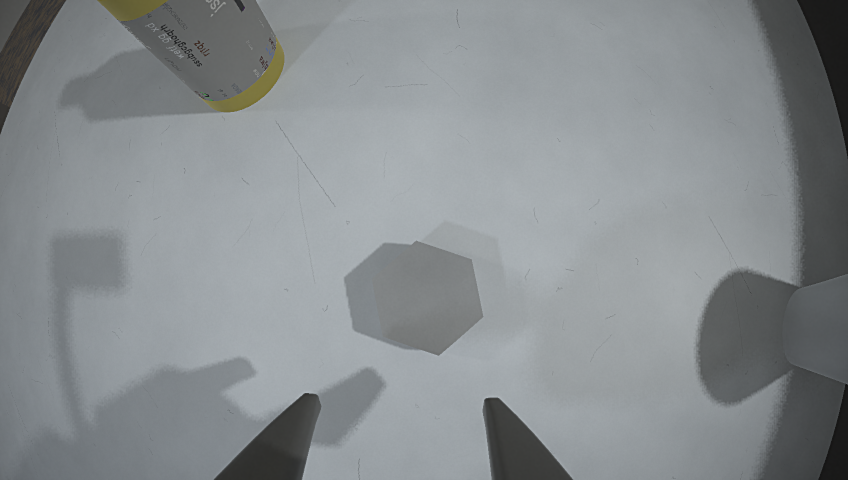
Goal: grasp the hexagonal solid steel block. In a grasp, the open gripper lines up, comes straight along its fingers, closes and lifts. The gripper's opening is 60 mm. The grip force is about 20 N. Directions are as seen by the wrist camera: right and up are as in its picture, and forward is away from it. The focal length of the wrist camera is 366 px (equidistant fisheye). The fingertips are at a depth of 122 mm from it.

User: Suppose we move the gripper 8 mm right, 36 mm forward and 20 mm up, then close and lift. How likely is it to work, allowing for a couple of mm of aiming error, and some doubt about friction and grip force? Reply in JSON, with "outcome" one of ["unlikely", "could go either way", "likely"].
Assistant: {"outcome": "could go either way"}

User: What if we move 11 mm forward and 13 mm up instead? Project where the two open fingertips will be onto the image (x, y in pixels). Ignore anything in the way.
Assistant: (324, 360) and (480, 363)

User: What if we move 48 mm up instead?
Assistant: (313, 274) and (488, 275)

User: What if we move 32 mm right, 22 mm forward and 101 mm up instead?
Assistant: (407, 138) and (550, 141)

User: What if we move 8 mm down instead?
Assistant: (321, 418) and (482, 422)
